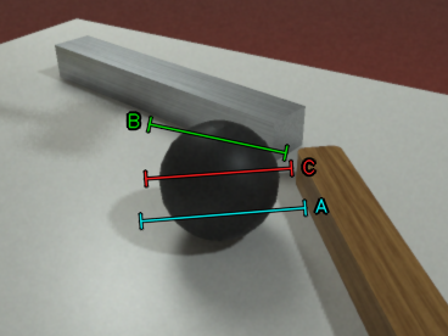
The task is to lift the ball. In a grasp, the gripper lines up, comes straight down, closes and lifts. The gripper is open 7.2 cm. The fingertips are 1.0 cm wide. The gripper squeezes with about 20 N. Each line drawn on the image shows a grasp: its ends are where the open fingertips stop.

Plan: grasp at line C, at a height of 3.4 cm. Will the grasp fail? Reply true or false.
false
